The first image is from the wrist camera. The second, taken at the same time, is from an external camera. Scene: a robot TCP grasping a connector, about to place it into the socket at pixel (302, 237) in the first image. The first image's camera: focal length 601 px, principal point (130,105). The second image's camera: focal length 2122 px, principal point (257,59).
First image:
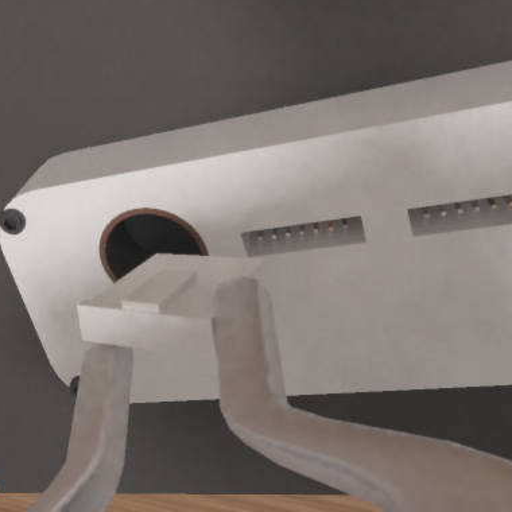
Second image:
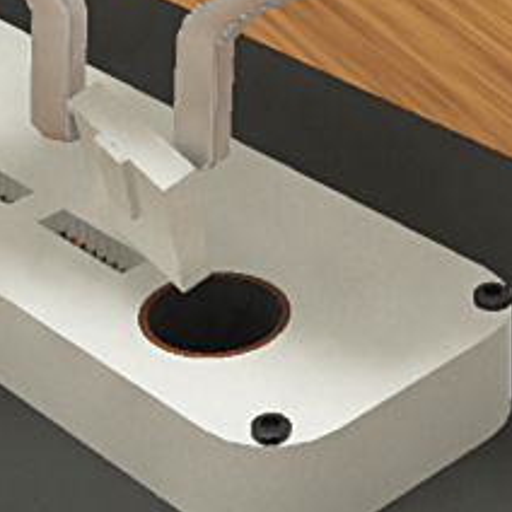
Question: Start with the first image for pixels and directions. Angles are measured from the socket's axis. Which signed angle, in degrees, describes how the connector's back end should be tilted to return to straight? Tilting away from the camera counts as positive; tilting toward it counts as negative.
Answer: +11°
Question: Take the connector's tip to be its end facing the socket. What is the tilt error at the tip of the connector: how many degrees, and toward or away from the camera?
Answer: 11° away from the camera
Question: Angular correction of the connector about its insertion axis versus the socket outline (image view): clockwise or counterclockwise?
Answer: counterclockwise
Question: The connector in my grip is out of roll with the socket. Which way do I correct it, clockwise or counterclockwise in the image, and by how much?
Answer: Counterclockwise, by 4°.
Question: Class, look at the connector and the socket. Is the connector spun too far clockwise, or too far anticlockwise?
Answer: clockwise
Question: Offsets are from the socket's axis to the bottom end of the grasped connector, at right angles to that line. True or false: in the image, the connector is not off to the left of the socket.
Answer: False
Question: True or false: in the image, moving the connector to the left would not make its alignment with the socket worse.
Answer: False
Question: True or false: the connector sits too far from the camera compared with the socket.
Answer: True
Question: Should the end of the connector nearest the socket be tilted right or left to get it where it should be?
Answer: left
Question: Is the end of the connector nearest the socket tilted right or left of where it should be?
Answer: right
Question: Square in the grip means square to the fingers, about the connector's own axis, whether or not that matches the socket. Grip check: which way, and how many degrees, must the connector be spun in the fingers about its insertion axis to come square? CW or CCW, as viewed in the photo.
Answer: CCW 24°
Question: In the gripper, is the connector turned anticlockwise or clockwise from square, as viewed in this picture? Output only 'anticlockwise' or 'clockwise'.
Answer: clockwise
